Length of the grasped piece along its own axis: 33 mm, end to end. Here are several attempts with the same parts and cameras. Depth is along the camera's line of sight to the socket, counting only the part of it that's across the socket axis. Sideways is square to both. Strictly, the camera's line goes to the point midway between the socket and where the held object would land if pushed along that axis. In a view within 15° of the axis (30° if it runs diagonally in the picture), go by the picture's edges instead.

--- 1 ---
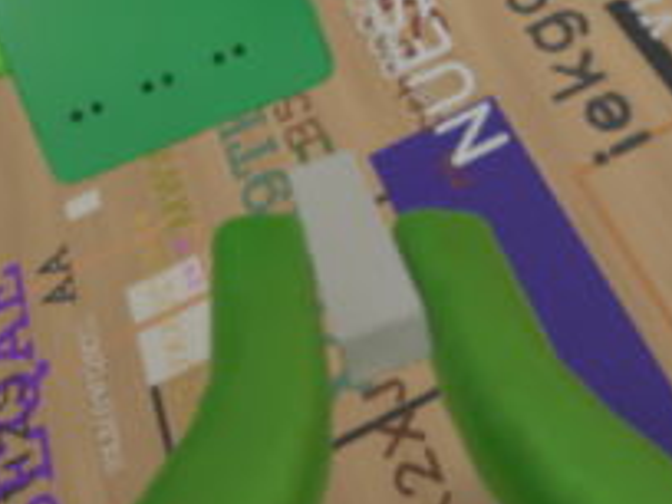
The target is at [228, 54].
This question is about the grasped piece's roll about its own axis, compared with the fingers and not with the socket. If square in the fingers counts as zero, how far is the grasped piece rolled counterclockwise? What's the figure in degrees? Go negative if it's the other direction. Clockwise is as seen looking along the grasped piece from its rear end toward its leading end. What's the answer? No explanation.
+18

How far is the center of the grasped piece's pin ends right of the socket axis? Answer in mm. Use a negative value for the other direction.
+7.6

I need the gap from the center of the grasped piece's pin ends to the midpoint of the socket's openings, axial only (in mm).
17.6 mm

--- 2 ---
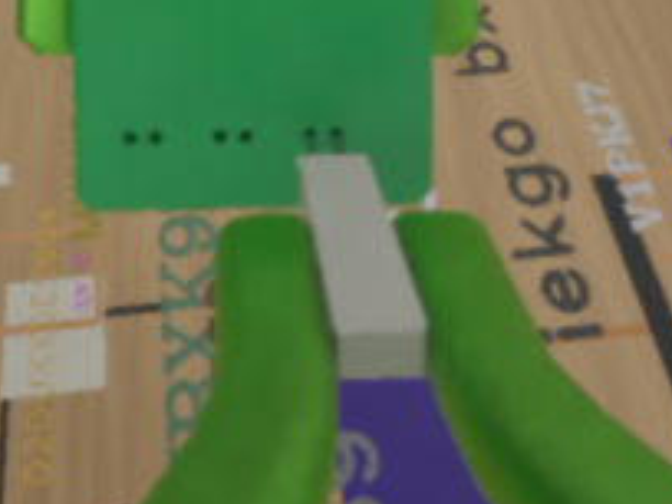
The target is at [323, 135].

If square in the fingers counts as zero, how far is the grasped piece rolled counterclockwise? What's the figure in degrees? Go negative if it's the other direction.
0

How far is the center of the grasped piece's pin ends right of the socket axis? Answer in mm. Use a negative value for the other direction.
-0.1

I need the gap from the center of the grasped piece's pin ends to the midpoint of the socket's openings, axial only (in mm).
0.3 mm

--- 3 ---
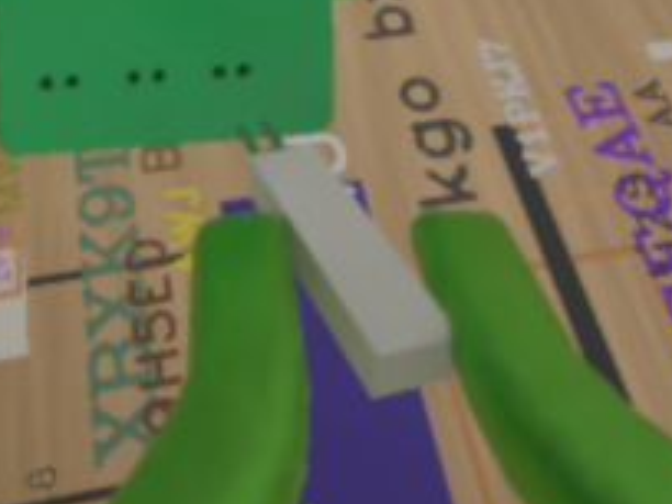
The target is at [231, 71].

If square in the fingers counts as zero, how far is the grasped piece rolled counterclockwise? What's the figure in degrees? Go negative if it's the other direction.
-1

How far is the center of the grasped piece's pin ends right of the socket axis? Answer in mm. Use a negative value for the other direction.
+0.4

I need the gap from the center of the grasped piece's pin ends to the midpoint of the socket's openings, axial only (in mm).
7.7 mm

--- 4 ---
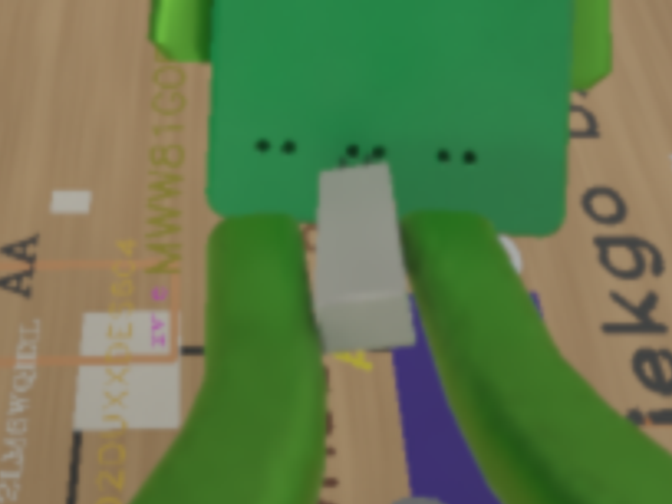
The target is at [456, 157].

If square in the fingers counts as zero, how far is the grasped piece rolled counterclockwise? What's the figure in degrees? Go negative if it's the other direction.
+9

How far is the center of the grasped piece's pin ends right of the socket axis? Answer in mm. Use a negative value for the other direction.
-9.4

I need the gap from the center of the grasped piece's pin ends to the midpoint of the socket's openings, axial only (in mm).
0.3 mm

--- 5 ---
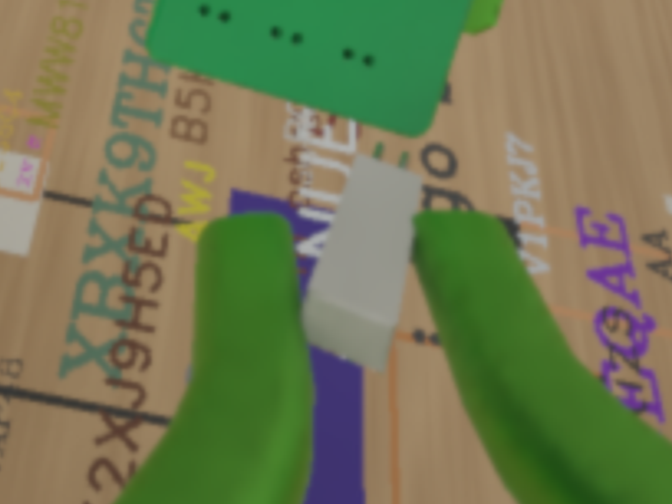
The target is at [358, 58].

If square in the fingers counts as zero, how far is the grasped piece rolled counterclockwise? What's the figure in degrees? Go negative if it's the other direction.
-16

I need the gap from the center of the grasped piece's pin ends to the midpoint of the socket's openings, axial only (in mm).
19.7 mm

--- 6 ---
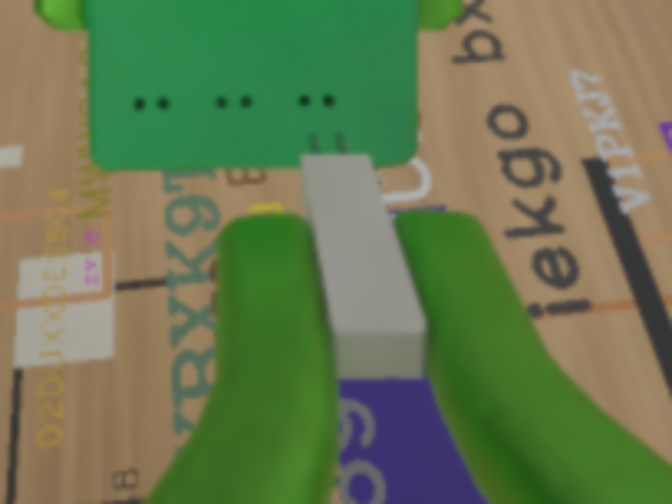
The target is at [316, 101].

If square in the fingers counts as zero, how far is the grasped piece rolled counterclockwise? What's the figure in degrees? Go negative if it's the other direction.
0

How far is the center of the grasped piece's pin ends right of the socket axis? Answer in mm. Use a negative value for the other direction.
0.0

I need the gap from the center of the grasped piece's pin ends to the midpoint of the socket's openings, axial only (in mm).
8.8 mm

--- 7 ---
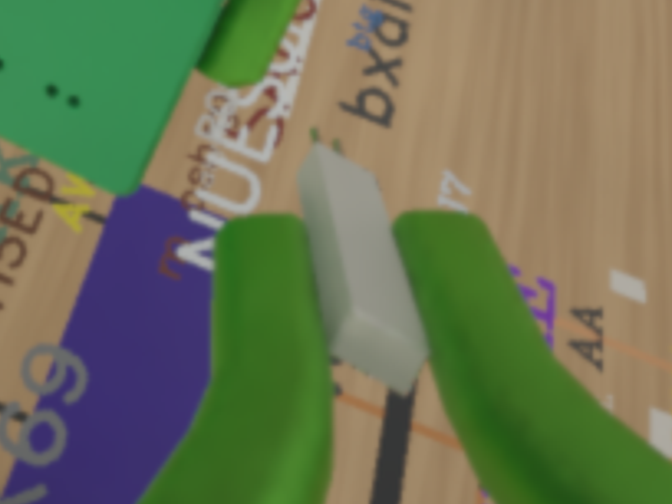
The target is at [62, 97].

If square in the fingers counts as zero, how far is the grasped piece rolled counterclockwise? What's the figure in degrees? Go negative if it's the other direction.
-31

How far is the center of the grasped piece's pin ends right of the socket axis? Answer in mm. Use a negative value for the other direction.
+25.8

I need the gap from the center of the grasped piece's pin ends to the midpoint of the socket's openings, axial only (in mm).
1.6 mm

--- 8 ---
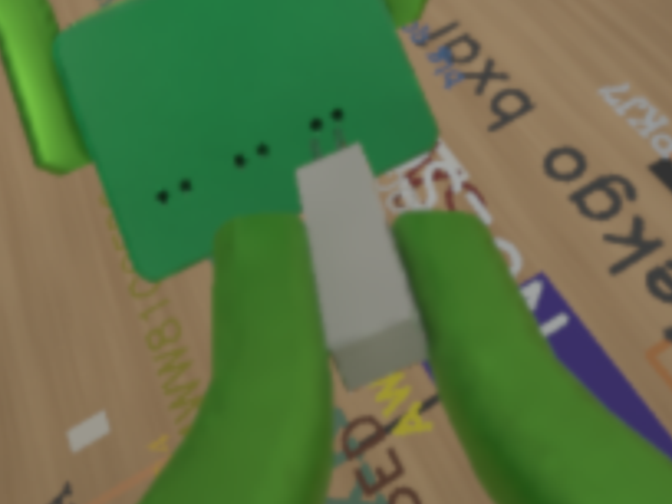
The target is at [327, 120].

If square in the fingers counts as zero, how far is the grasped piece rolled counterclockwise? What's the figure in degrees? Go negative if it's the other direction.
+23

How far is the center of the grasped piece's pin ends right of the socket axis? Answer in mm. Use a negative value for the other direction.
-1.6

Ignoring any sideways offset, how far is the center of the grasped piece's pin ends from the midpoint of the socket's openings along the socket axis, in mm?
Can't tell exactly when looking along the axis: probably 5 to 18 mm. A side view would settle it.
